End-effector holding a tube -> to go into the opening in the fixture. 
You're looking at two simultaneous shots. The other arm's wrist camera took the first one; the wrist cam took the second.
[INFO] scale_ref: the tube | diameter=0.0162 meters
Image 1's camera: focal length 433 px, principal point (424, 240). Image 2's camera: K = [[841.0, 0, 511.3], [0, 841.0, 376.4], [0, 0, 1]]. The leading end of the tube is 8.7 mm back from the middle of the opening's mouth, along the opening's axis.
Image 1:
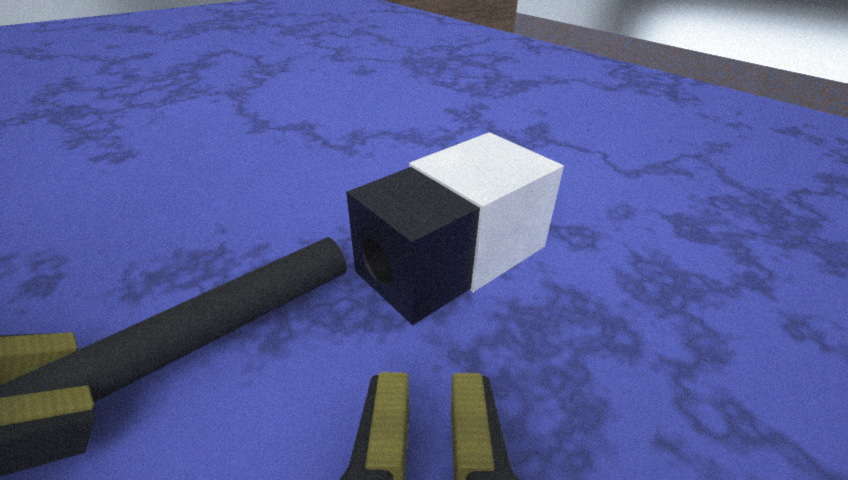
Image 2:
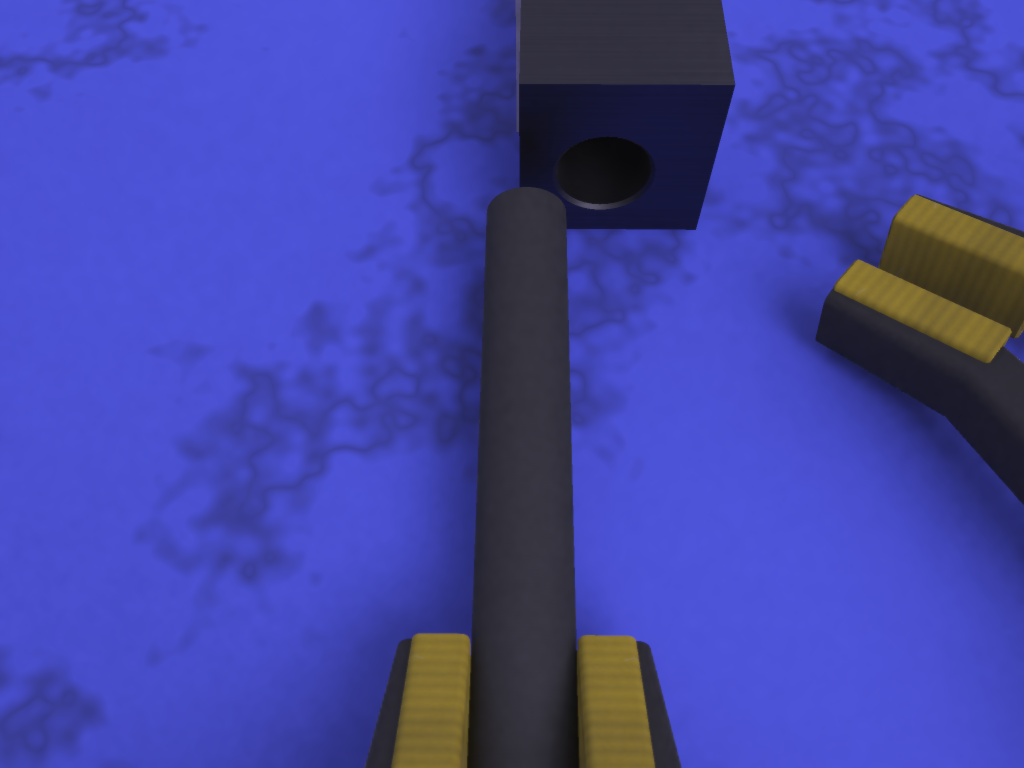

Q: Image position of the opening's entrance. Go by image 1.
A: (376, 262)

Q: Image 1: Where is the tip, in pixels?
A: (335, 255)

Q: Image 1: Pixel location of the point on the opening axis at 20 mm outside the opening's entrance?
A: (330, 285)

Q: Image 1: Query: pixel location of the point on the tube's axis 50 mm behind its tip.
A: (208, 317)

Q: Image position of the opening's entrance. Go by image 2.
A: (603, 174)

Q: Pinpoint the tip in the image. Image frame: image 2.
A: (526, 214)

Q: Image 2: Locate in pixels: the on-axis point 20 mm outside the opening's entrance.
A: (607, 251)

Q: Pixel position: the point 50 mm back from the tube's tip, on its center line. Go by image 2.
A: (525, 436)

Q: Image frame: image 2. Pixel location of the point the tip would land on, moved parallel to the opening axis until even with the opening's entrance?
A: (526, 182)

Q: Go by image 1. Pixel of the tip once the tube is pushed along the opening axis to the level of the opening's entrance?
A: (354, 246)

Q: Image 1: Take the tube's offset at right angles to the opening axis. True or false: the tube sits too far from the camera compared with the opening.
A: True

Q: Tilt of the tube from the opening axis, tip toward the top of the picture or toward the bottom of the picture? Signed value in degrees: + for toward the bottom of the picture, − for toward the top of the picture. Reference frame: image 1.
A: -1

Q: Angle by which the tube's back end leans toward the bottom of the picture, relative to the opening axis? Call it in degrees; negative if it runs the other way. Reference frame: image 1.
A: +1
